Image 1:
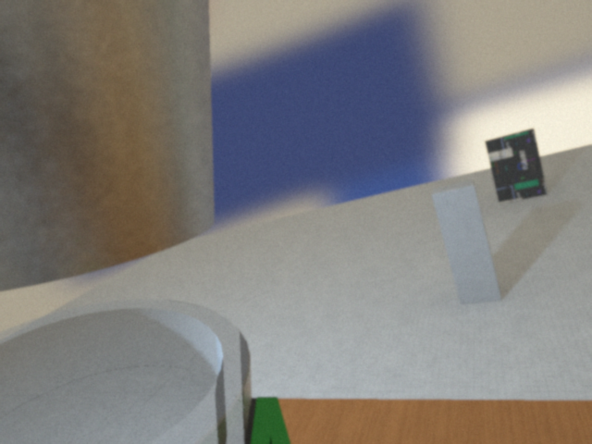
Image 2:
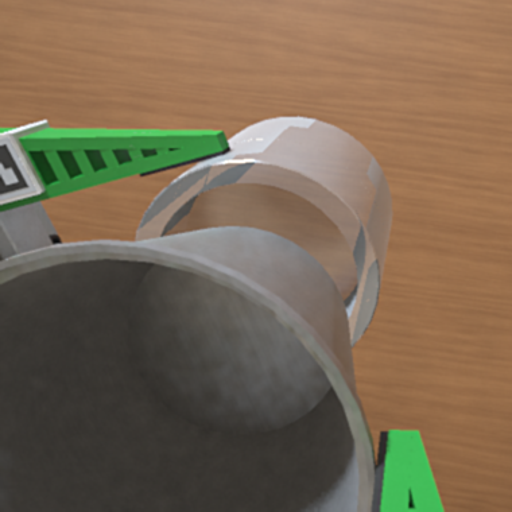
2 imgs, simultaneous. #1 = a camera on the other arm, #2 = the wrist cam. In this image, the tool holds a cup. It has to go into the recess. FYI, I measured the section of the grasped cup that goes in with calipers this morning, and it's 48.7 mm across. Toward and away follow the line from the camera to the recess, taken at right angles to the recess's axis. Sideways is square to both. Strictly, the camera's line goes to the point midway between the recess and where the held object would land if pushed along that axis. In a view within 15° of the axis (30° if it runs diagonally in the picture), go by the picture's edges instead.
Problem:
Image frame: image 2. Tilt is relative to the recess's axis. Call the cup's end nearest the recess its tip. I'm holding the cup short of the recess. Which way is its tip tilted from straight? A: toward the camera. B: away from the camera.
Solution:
B
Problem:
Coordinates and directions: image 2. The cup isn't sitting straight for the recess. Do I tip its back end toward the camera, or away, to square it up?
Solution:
Away
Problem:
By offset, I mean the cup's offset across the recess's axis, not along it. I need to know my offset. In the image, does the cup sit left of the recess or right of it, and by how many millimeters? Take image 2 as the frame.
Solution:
Right of it, 2.9 mm
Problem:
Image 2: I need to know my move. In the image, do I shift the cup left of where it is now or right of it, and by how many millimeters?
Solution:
Left of it, 2.9 mm
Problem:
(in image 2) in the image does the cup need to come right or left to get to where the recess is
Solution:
left
